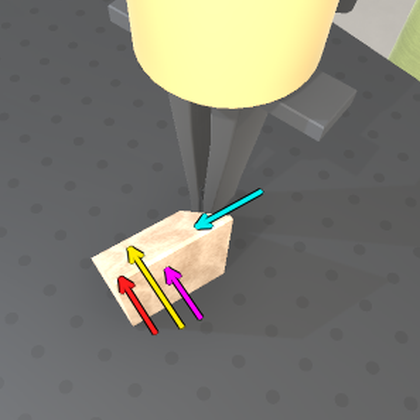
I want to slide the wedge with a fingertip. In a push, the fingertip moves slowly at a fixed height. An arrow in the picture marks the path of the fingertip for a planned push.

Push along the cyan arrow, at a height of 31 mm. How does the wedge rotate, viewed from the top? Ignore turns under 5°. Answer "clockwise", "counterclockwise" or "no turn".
no turn
